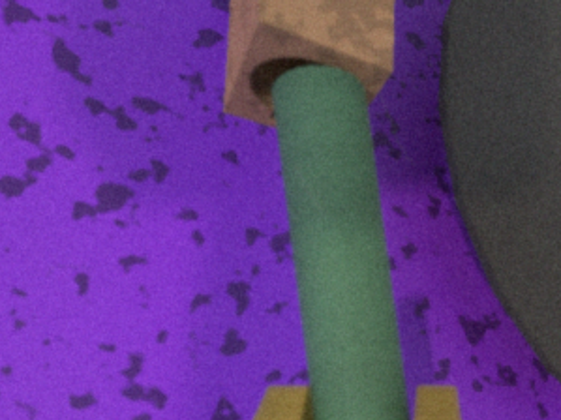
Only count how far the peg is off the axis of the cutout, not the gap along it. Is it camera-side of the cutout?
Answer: Yes.
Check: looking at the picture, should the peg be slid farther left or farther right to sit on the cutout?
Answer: Farther left
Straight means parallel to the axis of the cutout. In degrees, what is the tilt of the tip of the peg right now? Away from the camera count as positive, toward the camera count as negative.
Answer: -3°
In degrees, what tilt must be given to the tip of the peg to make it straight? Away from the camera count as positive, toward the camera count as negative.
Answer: +3°
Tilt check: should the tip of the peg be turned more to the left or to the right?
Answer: right
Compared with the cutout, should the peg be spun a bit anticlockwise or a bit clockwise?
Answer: clockwise
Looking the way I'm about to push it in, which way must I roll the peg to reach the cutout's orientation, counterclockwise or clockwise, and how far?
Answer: Clockwise, 31°.
